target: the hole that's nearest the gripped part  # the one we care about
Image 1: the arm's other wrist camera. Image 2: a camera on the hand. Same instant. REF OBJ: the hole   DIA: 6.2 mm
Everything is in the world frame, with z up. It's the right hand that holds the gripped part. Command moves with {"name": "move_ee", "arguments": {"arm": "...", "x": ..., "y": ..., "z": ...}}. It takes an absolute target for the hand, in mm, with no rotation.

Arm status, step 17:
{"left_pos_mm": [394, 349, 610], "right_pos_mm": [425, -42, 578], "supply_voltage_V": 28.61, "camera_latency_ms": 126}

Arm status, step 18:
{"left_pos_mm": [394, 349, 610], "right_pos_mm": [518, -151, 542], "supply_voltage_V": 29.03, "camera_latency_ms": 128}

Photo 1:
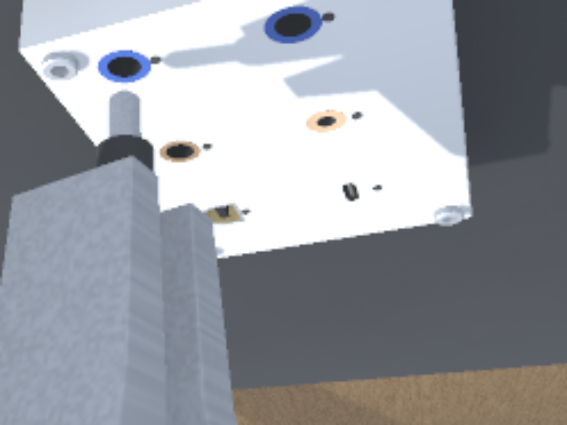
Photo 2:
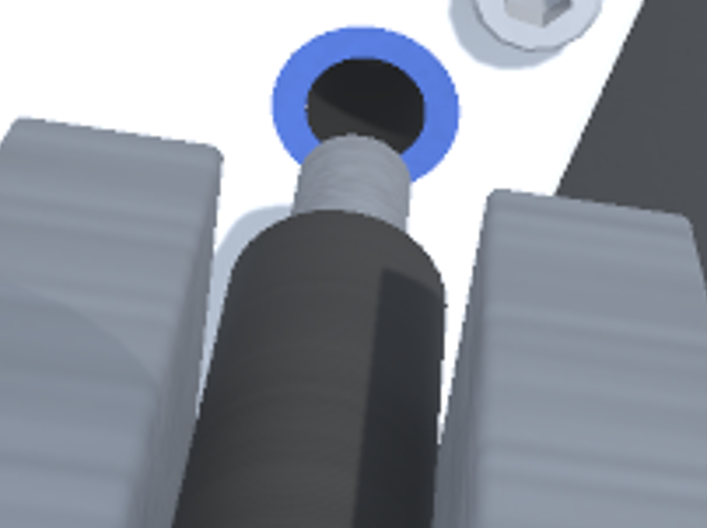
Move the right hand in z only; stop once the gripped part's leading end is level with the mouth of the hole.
{"name": "move_ee", "arguments": {"arm": "right", "x": 518, "y": -151, "z": 535}}
